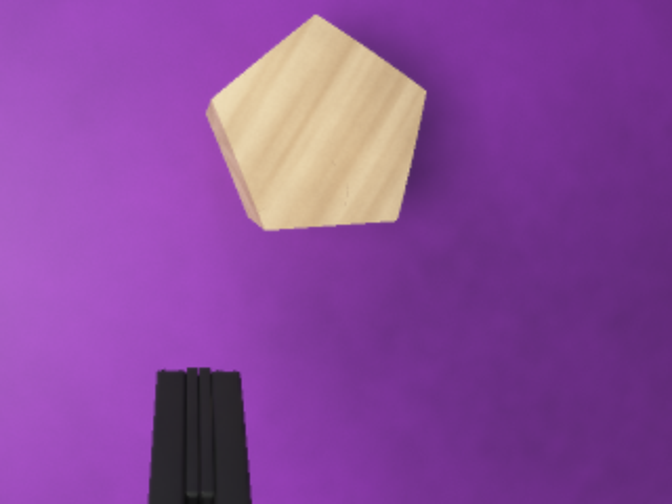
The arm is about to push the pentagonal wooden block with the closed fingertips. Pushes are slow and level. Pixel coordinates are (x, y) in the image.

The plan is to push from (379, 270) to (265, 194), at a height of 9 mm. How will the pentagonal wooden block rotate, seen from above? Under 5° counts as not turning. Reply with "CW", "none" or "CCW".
CW
